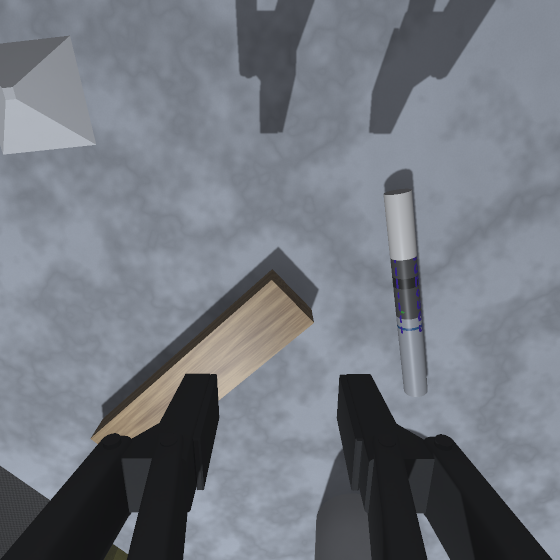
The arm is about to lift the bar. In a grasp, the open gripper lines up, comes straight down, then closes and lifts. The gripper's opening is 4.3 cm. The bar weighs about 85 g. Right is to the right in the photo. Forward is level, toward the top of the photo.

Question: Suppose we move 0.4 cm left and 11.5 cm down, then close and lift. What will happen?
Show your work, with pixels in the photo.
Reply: Open fingertips: (238, 285) and (307, 285)
Their height above the table: 1.1 cm
Way in: clear.
The fingers overlap it by 1.0 cm from their tips.
They meet a corner or a slope.
That's too steep for friction to hold.
Answer: It slips out as the fingers close.

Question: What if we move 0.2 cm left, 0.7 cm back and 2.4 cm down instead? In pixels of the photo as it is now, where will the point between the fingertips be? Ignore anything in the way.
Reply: (274, 376)

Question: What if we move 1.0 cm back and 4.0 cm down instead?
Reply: (278, 362)

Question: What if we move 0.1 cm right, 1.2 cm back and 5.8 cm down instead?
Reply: (281, 346)

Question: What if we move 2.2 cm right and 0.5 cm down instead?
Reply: (337, 388)

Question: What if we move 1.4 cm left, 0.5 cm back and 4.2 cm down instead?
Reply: (247, 349)

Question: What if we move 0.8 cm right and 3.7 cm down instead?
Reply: (296, 345)

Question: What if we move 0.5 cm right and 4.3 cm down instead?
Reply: (289, 339)
